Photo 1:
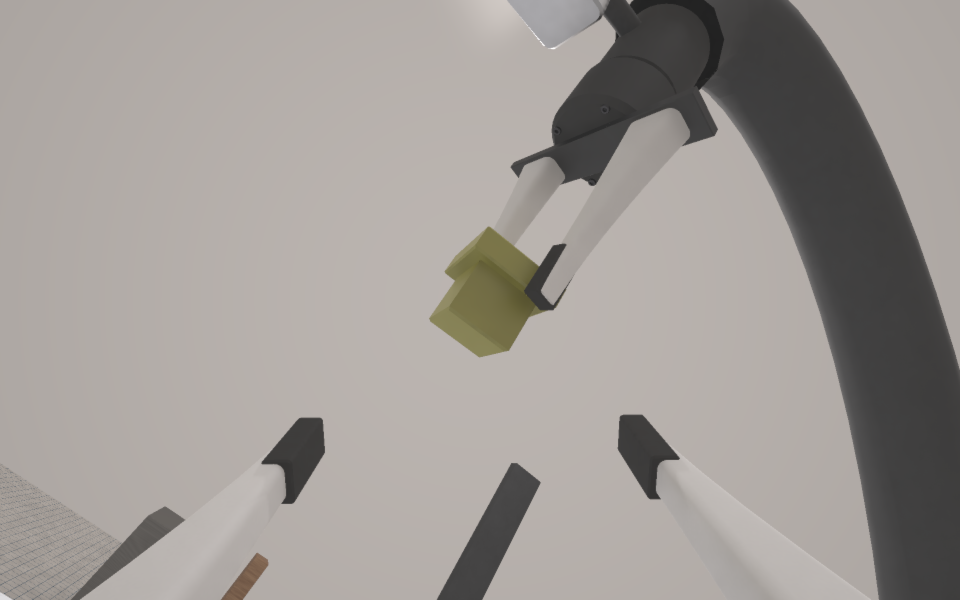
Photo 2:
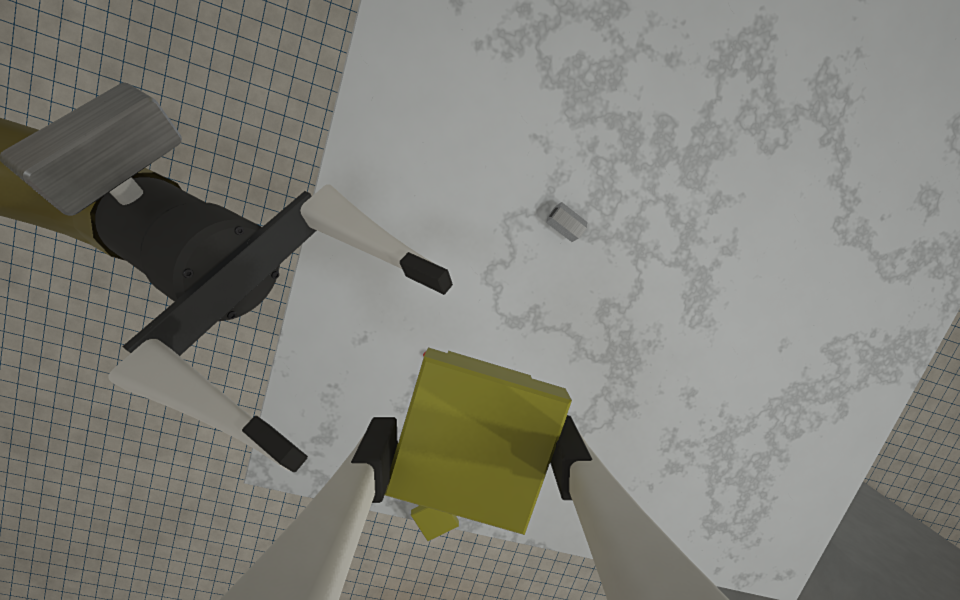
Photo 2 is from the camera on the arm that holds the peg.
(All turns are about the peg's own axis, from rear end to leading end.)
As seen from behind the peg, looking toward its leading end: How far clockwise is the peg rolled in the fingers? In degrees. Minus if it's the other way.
17
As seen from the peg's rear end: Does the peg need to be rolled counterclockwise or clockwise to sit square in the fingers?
counterclockwise
